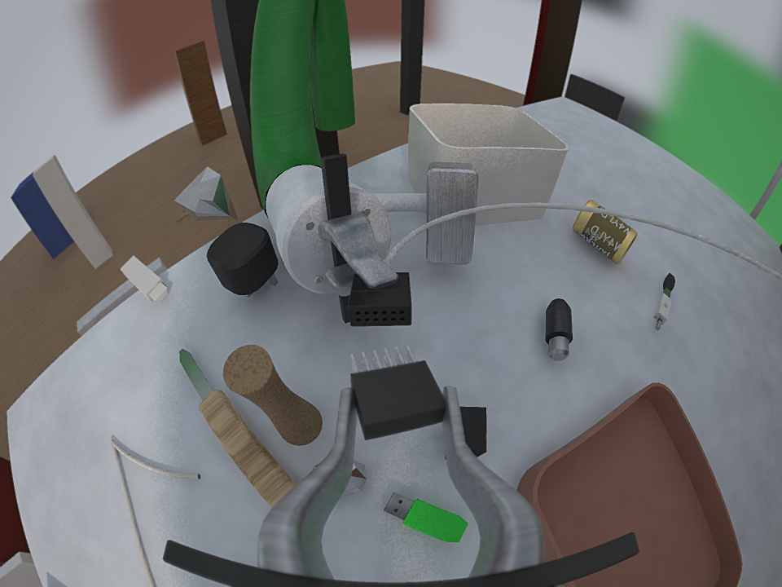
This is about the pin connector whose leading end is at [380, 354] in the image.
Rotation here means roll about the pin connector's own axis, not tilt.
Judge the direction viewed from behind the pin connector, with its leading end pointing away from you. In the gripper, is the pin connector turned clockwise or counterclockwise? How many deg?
Clockwise, 5°
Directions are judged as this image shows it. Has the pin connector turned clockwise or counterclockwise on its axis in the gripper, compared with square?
Clockwise
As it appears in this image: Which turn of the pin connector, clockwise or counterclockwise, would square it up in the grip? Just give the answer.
Counterclockwise
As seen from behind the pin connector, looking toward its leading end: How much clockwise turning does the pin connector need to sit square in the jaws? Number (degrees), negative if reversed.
-5
